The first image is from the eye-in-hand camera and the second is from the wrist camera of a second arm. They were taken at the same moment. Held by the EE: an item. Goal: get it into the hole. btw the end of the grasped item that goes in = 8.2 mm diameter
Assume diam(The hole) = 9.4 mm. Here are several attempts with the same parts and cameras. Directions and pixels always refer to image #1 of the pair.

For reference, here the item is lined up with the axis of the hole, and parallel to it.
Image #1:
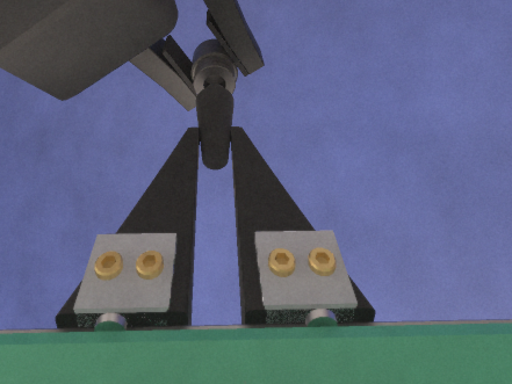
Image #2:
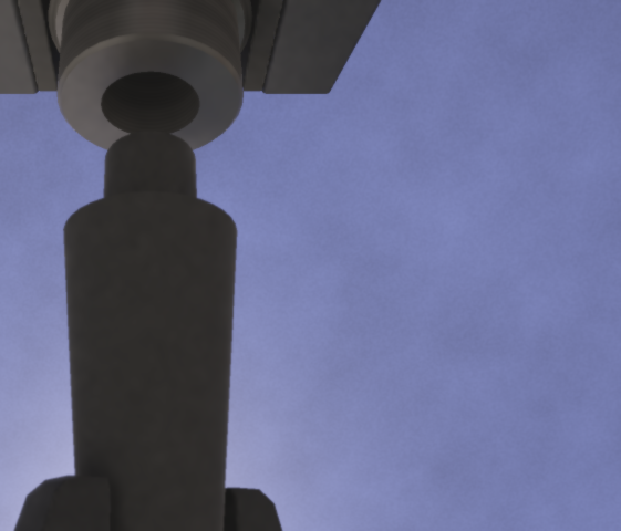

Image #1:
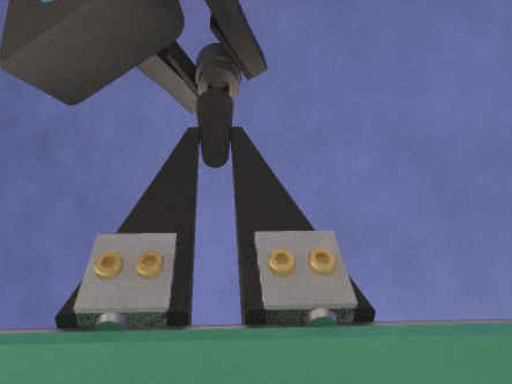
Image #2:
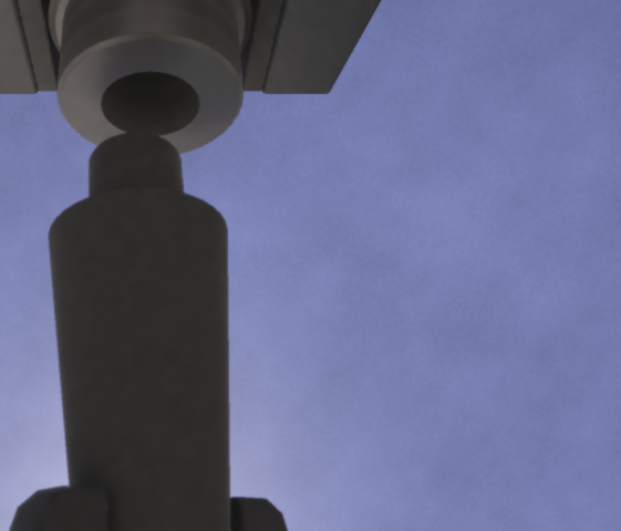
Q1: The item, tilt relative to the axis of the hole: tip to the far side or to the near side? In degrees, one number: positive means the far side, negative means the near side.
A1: 4.5
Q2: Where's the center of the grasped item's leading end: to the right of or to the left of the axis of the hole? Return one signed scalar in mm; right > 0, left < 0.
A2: -1.6
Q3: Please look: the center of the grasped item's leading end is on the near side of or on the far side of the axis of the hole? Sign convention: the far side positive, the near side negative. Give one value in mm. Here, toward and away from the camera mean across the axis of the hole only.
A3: 0.0
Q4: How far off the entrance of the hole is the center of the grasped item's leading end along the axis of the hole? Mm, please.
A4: 6.9 mm

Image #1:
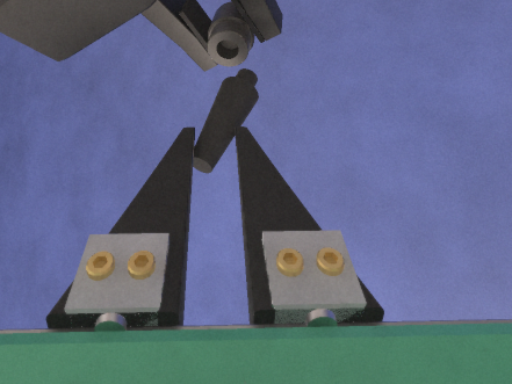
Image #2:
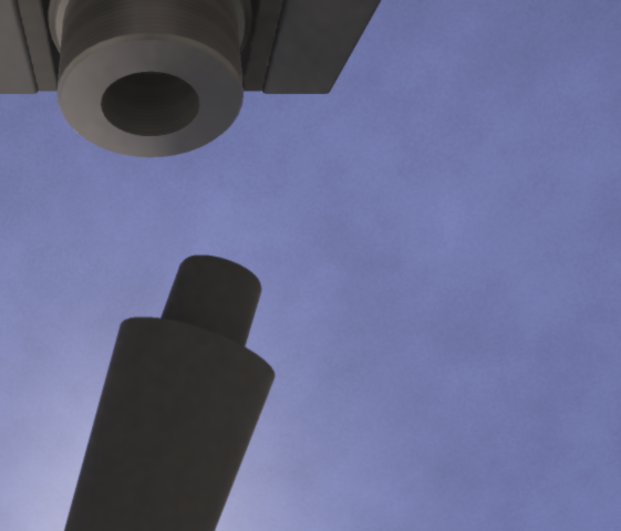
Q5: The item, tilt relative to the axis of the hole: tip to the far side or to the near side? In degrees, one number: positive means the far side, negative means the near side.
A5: -14.4
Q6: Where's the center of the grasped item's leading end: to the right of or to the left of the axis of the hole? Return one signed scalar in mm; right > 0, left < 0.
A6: 10.3
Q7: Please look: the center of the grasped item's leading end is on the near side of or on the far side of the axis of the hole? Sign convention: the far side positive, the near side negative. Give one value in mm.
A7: 0.8
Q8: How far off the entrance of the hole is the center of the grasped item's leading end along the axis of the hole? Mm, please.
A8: 14.2 mm

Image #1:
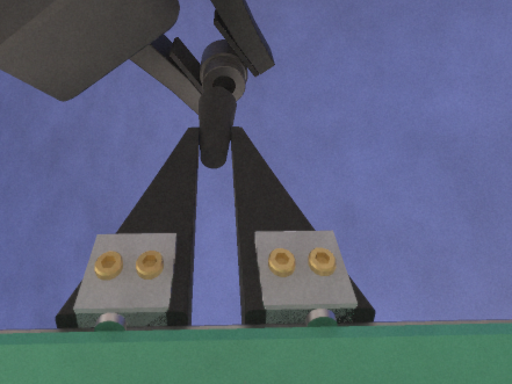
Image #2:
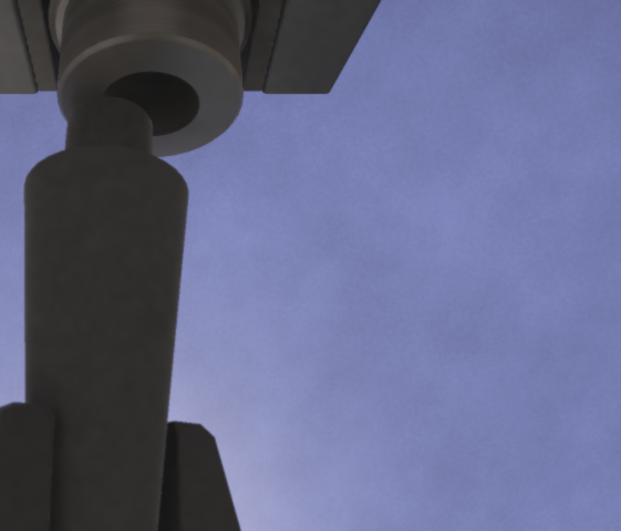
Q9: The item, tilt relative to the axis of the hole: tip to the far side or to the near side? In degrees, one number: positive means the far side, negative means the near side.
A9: 1.4
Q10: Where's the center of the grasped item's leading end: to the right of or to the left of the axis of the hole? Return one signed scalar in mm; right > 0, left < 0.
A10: -2.3
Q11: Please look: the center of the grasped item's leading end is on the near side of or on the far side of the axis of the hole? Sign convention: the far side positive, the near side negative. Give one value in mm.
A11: 3.4
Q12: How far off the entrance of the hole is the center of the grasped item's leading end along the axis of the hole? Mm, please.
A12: 1.2 mm

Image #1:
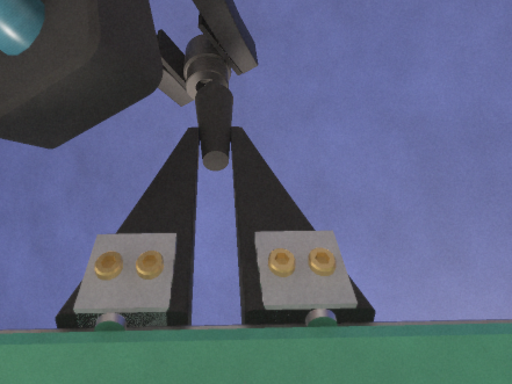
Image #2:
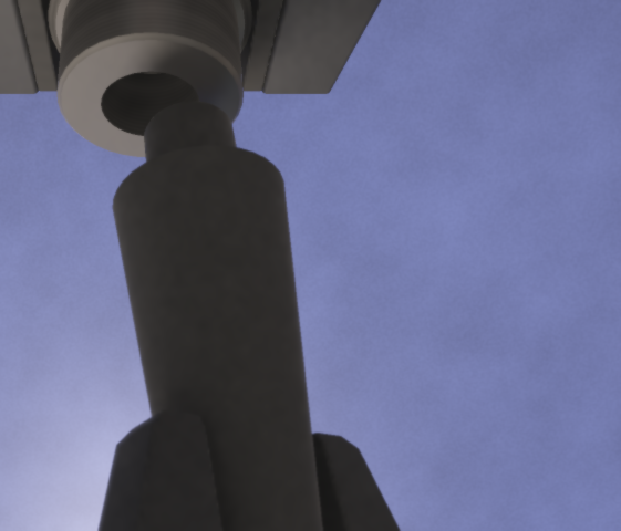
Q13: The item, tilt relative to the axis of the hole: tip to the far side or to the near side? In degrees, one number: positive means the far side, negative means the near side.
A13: 7.2
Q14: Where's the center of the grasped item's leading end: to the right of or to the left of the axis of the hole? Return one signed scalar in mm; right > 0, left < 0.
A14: 2.7
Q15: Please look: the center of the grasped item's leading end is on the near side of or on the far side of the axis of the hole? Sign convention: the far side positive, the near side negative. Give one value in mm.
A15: -2.2
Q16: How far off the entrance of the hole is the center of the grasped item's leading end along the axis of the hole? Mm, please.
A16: 3.2 mm

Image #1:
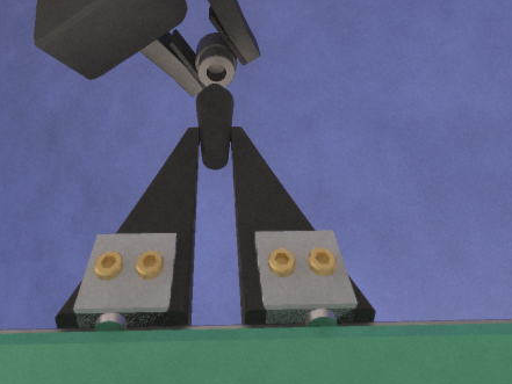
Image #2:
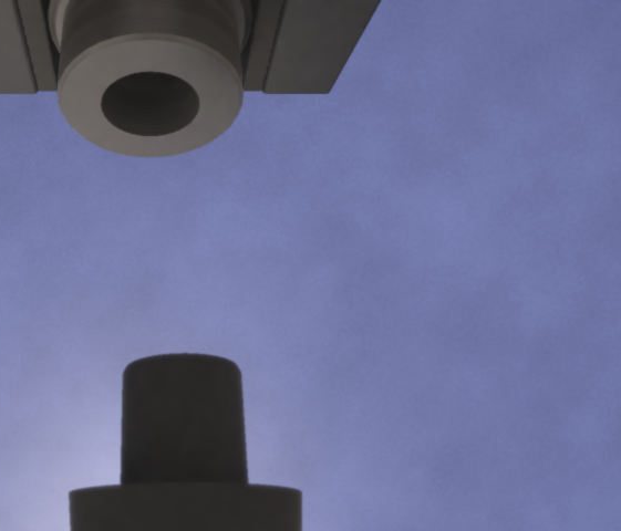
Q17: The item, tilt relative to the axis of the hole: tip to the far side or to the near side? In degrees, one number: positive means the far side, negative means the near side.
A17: 0.0
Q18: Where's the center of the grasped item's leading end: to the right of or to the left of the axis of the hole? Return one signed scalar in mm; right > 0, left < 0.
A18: -0.8
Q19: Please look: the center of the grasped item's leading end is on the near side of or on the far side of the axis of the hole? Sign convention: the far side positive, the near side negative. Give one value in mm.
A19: -5.1
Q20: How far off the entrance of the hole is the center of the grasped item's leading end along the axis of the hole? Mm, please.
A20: 27.0 mm
